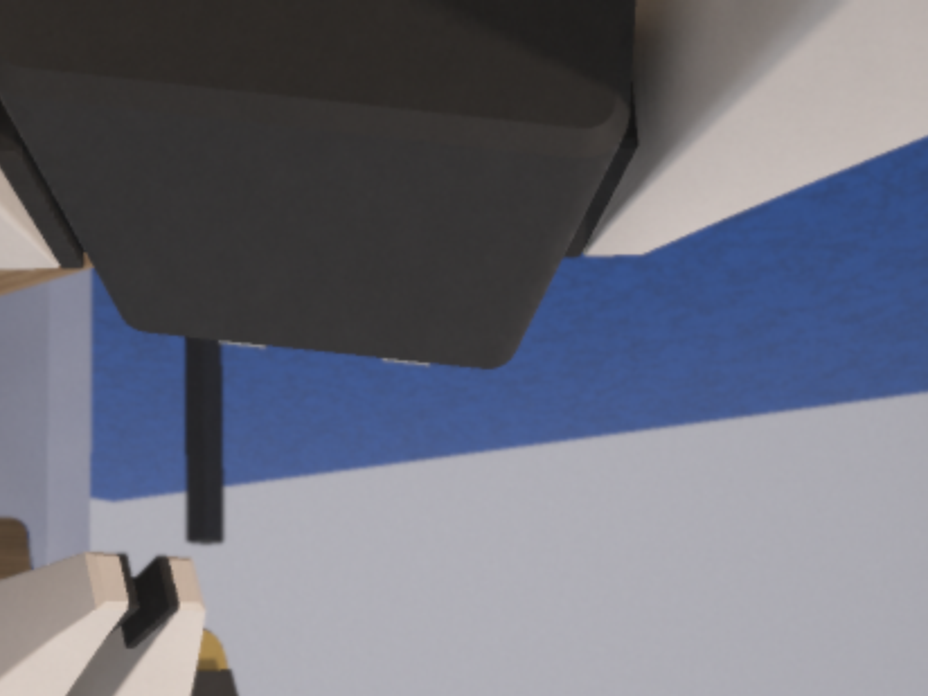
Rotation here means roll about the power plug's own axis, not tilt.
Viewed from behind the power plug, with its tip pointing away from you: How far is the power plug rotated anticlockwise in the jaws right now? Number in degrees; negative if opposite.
-8

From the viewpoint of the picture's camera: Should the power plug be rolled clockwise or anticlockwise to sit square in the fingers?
Anticlockwise

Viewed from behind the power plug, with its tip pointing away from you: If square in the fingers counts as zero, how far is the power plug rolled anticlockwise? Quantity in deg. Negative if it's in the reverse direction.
-8

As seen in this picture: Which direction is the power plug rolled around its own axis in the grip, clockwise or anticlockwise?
Clockwise
